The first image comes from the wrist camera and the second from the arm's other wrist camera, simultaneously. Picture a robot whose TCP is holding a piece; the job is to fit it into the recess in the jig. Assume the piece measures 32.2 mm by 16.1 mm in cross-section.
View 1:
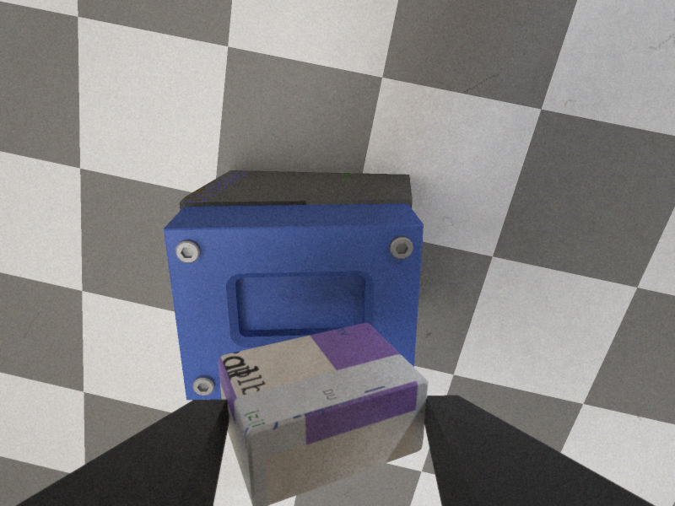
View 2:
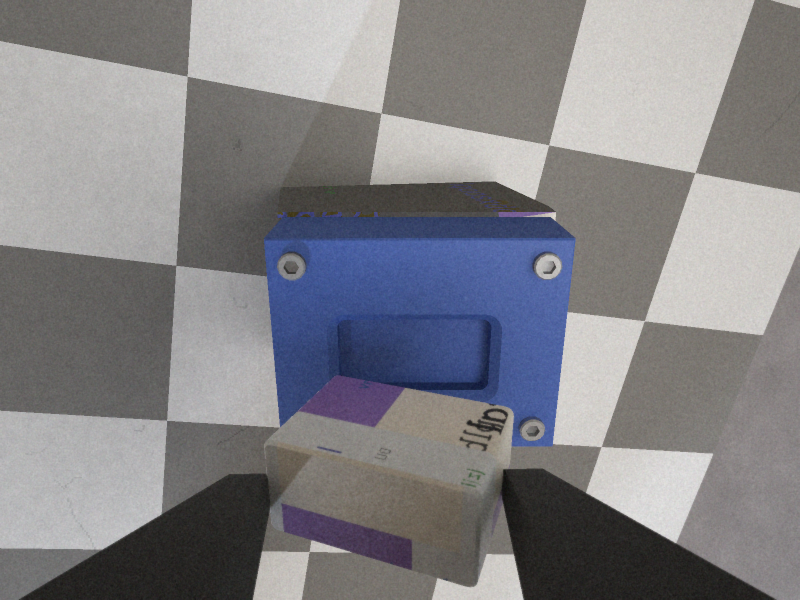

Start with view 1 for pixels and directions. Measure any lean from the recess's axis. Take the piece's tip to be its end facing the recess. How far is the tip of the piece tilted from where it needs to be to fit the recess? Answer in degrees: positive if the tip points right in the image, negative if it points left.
-21°
